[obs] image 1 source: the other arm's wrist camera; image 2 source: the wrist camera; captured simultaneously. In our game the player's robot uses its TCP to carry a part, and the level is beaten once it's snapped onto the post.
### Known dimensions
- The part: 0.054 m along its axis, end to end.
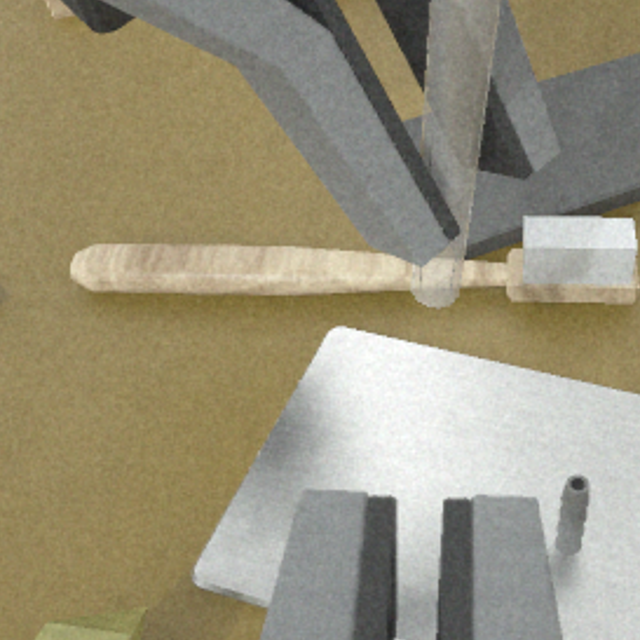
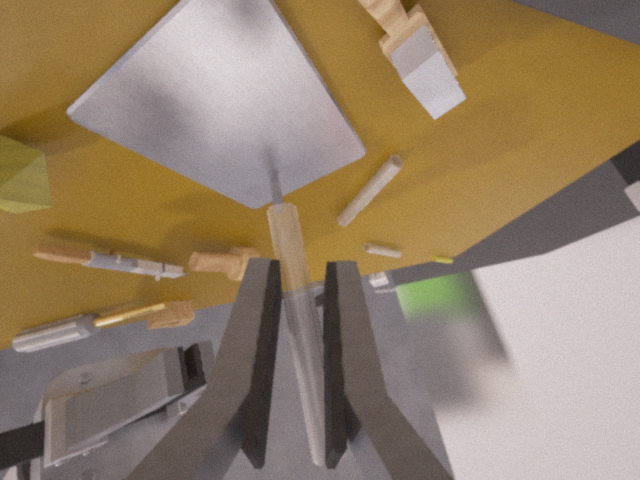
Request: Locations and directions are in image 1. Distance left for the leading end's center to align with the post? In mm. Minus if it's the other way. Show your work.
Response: Leading end at (435, 290), post at (577, 484)
Gap along the axis ≈ 15.8 mm
Pushed straight on, it lands at (439, 362)
Its miss has a component of 142.7 px left
Scale that way ≈ 6.59 px/mm
Offset = 142.7 / 6.59 = 21.7 mm
=> -21.7

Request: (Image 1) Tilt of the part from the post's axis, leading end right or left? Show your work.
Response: Leading end at (435, 290)
30 mm back along its center line: (453, 122)
If it were straight, that would be at (425, 102)
The difference has a component of 29.8 px right
At about 8.52 px/mm, that's 29.8 / 8.52 = 3.5 mm
Its back end leans asin(3.5 / 30) = 7° that way, so its leading end points left
=> Left

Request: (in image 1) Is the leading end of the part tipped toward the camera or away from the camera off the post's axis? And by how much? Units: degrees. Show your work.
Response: Leading end at (435, 290)
30 mm back along its center line: (453, 122)
If it were straight, that would be at (425, 102)
The difference has a component of 15.8 px toward the camera
At about 4.93 px/mm, that's 15.8 / 4.93 = 3.2 mm
Its back end leans asin(3.2 / 30) = 6° that way, so its leading end points away from the camera
=> 6° away

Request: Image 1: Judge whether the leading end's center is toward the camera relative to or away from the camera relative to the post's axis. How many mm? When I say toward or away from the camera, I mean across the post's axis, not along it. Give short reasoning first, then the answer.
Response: Image 1: leading end at (435, 290), post at (577, 484)
Image 2: leading end at (281, 208), post at (279, 210)
Let g be the gap along the axis, d the offset away from image 1's camera, and s the offset to the right in image 1
s ≈ -21.6 mm
In image 1 it looks 24.4 mm out along the axis: 0.57 g + 0.81 d + 0.13 s = 24.4
In image 2 it looks -0.6 mm out along the axis: 0.88 g - 0.33 d + 0.33 s = -0.6
Solving: g = 15.8 mm, d = 22.4 mm
=> 22.4 mm away
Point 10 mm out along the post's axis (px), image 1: (584, 442)
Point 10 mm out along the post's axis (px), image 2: (284, 235)
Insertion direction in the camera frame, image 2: [-0.21, -0.91, 0.35]
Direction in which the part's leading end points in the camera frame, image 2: [-0.21, -0.96, 0.20]
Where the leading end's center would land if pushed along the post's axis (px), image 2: (271, 155)

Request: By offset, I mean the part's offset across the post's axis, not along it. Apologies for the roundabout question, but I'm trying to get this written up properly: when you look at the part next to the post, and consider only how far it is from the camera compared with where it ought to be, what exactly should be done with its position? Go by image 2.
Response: Move it farther from the camera

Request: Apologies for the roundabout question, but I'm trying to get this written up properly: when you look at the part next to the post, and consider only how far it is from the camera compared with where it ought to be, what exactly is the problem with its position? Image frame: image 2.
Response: It's too close to the camera

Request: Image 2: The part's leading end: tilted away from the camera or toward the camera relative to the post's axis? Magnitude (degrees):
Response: 9° toward
